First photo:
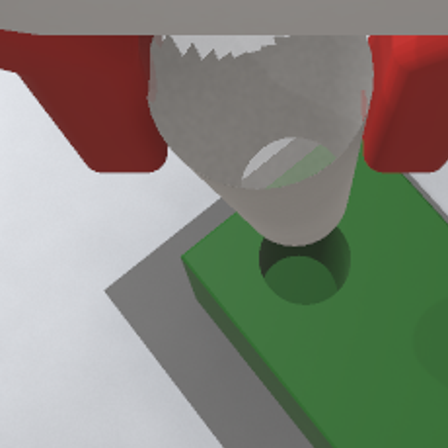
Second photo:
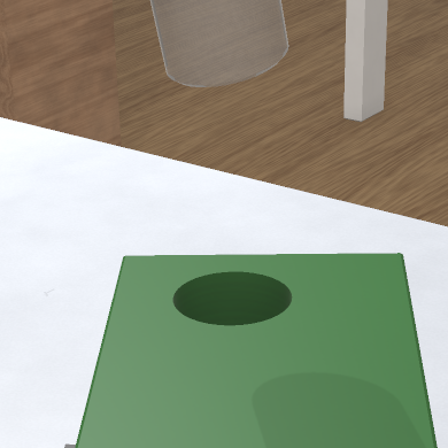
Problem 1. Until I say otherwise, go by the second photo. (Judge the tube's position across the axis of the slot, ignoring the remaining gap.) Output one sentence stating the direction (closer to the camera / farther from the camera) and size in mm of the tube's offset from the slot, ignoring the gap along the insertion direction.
The tube is 6 mm farther from the camera.
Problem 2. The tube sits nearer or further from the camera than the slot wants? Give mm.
Further, 6 mm.
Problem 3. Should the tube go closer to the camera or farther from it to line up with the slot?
Closer
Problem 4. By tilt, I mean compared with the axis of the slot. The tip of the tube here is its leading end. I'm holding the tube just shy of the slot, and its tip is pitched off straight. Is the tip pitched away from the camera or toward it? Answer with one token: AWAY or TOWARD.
AWAY
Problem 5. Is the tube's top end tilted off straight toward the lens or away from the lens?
Toward the lens, 5 degrees.
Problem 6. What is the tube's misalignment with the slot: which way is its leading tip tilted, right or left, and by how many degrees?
Right, 9 degrees
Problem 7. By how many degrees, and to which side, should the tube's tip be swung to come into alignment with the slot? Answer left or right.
9 degrees, left
